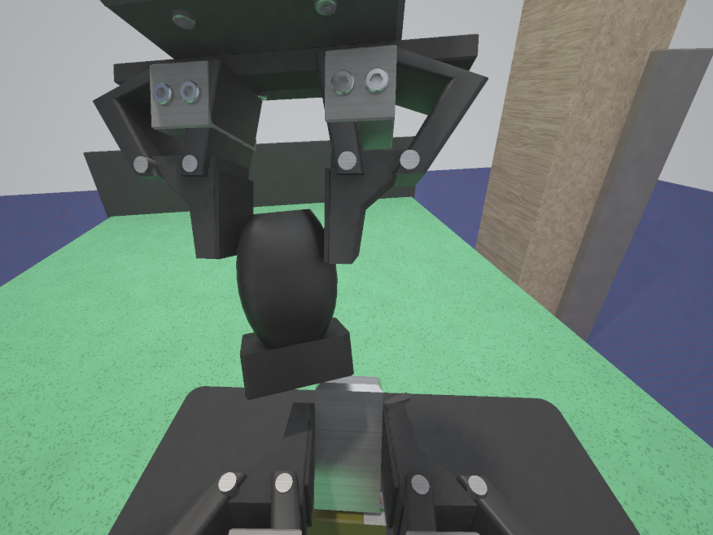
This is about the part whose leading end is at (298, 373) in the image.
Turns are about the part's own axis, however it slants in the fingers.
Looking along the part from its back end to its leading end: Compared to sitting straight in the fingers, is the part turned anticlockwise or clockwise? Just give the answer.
anticlockwise

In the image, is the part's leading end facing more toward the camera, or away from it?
away

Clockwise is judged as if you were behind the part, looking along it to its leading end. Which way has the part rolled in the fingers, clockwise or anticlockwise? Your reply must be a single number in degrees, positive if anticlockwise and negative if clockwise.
24.0

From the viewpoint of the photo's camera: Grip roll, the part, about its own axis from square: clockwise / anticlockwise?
anticlockwise
